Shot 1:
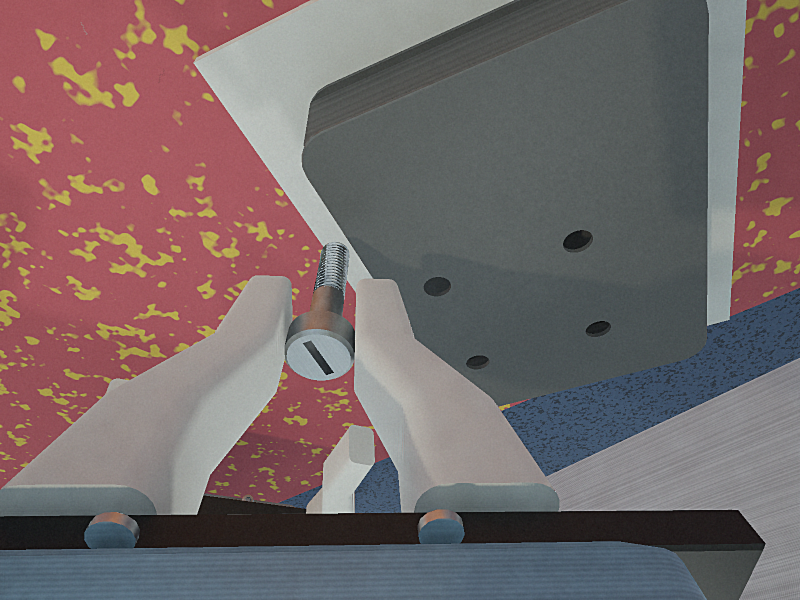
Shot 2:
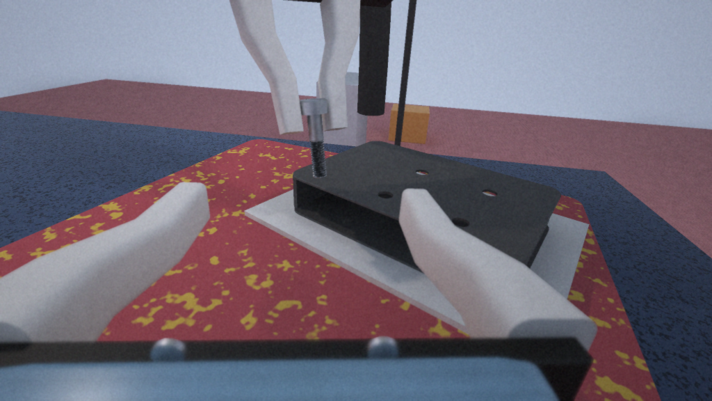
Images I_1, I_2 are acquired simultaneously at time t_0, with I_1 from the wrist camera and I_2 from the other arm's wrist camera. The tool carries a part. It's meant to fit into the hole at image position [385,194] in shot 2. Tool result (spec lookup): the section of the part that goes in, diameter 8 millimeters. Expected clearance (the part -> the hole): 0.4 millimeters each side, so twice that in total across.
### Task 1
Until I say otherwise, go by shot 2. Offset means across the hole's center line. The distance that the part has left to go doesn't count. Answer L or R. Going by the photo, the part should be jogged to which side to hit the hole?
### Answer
R

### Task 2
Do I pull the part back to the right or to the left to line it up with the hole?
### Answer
right

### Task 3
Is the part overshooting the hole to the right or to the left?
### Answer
left

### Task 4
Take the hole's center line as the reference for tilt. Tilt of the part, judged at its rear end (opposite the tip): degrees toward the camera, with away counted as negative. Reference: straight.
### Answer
-7°

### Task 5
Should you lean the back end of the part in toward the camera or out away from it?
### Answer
toward

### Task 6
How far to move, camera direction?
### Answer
3.8 mm toward the camera.

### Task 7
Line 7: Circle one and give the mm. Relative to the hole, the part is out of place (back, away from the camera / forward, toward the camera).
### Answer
Back, away from the camera, 3.8 mm

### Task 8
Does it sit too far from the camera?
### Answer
Yes.

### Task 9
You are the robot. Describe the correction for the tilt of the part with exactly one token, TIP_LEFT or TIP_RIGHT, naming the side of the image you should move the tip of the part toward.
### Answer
TIP_LEFT

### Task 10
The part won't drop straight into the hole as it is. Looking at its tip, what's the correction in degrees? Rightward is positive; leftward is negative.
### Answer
-6°
